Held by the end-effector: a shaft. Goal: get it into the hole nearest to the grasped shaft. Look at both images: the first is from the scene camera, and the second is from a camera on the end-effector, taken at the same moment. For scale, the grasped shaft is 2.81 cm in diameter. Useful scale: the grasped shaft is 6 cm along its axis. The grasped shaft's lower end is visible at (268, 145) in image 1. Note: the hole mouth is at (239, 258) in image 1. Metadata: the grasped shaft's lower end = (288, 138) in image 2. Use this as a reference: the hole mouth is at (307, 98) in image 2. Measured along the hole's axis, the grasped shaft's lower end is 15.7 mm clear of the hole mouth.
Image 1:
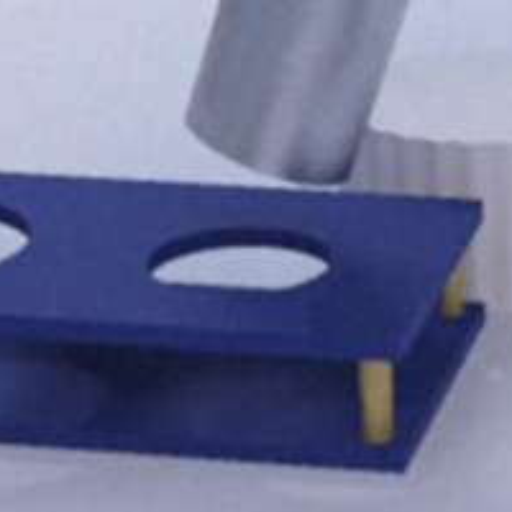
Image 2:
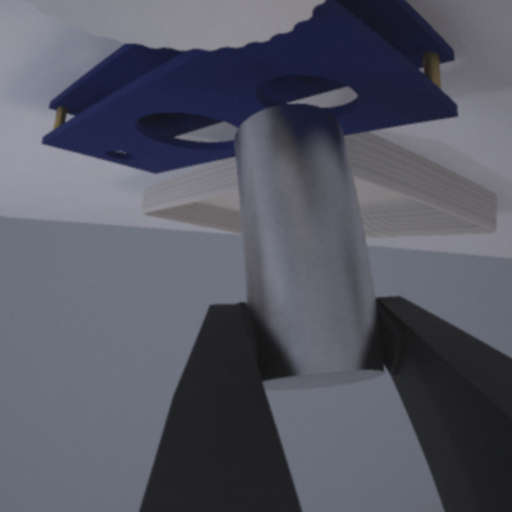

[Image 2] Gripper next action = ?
Tilt the shaft's tail end 12 degrees left and 17 degrees farther from the camera, pivoting on its tip. Move the shaft 4.3 mm right and 9.1 mm farther from the camera. Then slide it straight in.
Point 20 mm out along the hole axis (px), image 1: (230, 135)
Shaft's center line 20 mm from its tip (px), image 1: (305, 27)
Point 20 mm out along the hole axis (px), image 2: (302, 166)
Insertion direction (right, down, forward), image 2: [0.14, -0.99, 0.08]
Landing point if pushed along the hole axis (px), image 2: (292, 83)
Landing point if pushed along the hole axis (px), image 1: (274, 239)
